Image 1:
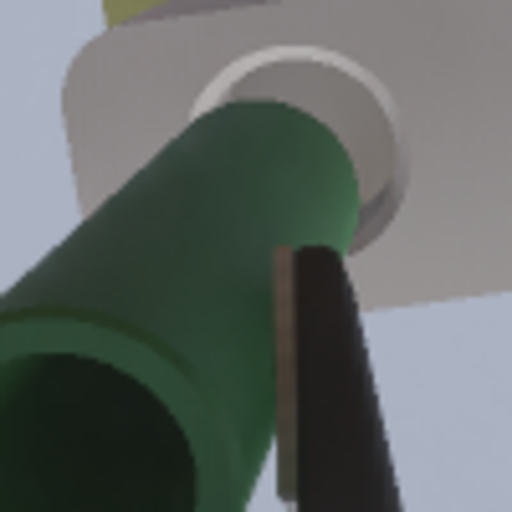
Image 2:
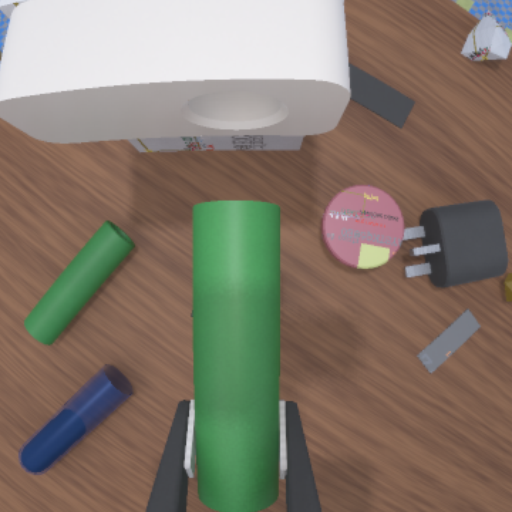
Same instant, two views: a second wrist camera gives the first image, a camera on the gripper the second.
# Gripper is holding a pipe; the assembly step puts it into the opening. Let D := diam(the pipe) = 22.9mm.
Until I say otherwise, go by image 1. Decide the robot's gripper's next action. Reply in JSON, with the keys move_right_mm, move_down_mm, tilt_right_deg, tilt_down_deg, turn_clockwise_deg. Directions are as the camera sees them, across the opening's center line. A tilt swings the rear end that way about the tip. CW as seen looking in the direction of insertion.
{"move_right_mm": 0.9, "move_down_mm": 0.8, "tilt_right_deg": 0, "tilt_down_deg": 0, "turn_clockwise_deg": 0}
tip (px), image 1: (258, 198)
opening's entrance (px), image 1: (295, 158)
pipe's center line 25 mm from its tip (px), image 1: (219, 255)
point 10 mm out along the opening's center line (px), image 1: (285, 175)
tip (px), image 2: (236, 207)
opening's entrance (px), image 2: (234, 112)
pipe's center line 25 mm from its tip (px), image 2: (236, 302)
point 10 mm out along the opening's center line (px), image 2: (234, 147)
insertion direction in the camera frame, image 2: [0.00, -1.00, 0.03]
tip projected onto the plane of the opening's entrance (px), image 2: (237, 113)
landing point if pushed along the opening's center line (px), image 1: (289, 152)
